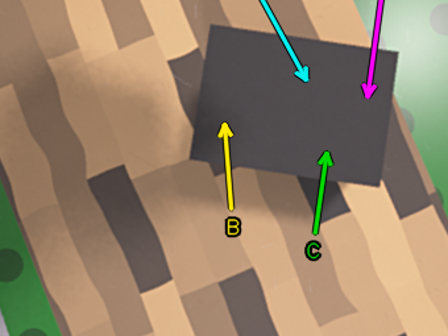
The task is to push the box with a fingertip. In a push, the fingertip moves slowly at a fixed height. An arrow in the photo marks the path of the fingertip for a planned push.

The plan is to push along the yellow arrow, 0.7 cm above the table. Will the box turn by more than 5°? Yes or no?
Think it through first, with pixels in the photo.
The push goes from (231, 208) to (224, 124).
In the photo, it goes mostly up.
The center of mass is at (294, 113). Projected to the push's height, it's at (295, 119).
The push's line passes left of the center of mass.
Pushing up, left of the center of mass, turns it clockwise.
Answer: Yes
